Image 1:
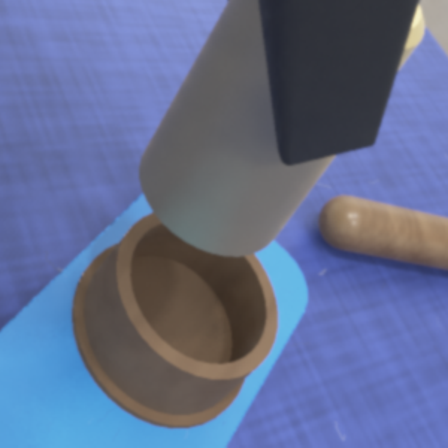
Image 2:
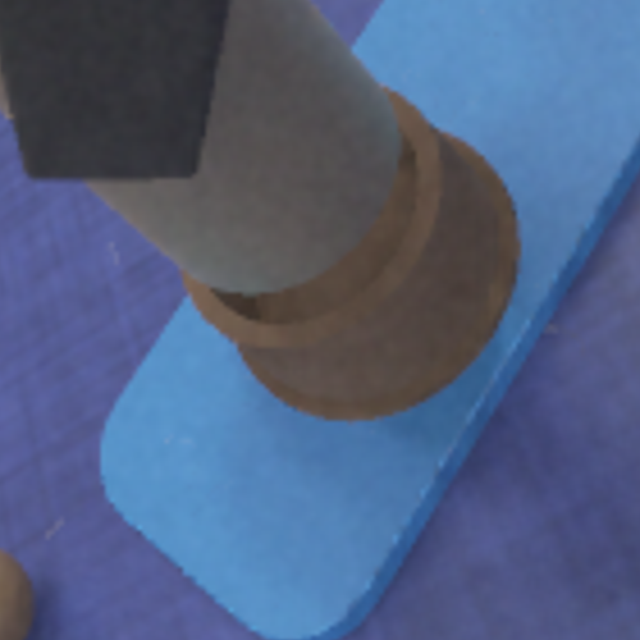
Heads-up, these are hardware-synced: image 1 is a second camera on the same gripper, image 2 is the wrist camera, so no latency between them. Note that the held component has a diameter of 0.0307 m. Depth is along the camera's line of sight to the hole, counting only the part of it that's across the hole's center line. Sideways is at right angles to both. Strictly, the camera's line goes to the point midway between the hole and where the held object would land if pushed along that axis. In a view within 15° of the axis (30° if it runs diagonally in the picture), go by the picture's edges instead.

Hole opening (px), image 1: (200, 288)
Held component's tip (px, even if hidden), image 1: (207, 196)
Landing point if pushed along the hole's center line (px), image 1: (164, 246)
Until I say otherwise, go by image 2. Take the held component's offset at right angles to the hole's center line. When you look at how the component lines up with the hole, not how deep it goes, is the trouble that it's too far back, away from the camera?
No
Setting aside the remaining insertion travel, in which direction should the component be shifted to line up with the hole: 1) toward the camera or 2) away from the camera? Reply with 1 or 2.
2
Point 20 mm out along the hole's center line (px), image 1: (250, 234)
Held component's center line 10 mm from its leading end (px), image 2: (237, 132)
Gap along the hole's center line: 18.4 mm
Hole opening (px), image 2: (302, 206)
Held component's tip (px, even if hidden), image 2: (278, 174)
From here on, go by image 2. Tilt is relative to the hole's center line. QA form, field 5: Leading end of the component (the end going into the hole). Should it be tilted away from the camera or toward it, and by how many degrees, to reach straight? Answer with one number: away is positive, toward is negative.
-6°
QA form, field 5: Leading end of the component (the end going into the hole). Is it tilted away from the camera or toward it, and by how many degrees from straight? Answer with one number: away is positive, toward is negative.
6°
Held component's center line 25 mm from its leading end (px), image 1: (263, 109)
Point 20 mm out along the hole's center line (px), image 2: (216, 126)
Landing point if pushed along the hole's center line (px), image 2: (359, 249)
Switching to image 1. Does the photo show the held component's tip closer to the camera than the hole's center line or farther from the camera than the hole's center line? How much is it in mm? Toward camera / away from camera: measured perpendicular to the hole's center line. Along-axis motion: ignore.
Farther, 1.2 mm
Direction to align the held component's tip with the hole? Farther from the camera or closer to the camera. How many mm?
Closer, 1.2 mm
